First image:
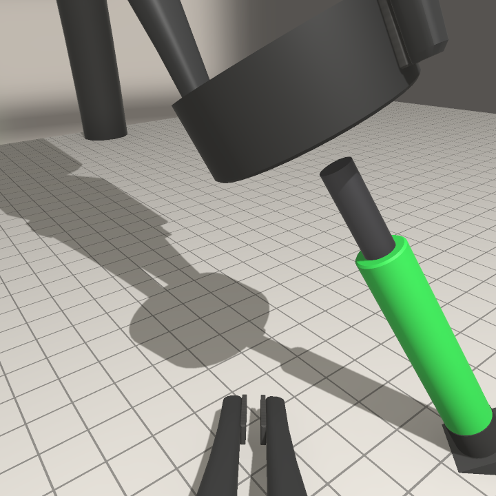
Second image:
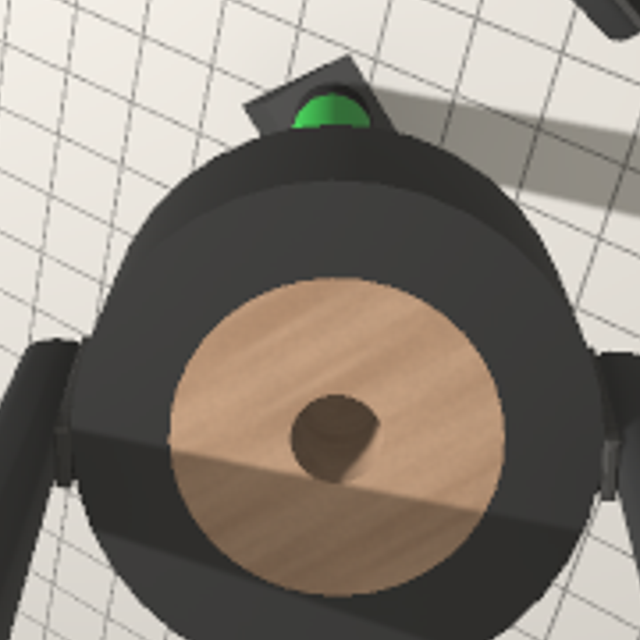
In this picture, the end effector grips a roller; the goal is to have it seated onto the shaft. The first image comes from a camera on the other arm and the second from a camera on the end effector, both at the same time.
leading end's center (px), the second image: (337, 349)
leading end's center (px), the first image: (311, 127)
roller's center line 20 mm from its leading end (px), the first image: (274, 52)
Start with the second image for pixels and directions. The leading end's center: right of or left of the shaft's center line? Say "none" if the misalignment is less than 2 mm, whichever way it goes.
none
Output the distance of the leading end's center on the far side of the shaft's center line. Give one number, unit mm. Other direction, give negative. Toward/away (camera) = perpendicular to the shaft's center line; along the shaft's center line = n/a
1
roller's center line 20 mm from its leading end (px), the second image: (336, 432)
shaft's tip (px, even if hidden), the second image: (328, 310)
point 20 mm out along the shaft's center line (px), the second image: (326, 373)
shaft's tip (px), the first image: (335, 166)
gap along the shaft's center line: 12 mm
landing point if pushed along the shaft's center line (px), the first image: (332, 166)
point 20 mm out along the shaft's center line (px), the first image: (298, 96)
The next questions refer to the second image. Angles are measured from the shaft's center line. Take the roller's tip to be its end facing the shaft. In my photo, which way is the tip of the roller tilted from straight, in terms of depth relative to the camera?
Toward the camera
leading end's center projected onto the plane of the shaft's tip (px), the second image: (337, 314)
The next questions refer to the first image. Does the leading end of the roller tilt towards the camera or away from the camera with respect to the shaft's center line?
towards
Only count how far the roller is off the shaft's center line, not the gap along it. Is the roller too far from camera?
Yes
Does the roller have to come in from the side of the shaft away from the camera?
Yes
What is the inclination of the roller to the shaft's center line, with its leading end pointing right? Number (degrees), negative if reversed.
-2
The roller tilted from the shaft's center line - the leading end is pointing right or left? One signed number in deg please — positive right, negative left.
-2
